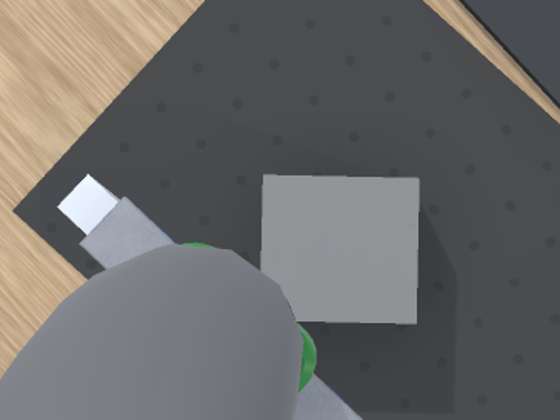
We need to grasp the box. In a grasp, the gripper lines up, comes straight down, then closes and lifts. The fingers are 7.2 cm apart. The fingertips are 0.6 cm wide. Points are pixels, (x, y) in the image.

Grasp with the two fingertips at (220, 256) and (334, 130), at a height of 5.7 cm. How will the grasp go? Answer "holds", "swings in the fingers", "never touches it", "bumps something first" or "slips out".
never touches it
